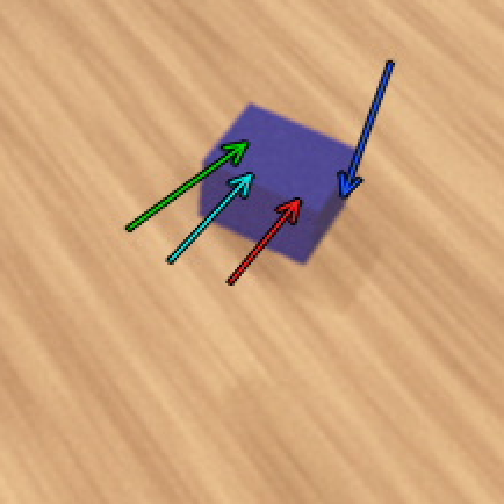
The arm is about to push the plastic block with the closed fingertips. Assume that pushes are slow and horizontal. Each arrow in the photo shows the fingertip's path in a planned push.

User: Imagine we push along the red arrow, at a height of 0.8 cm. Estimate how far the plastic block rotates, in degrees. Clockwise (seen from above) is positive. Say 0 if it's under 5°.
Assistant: -23
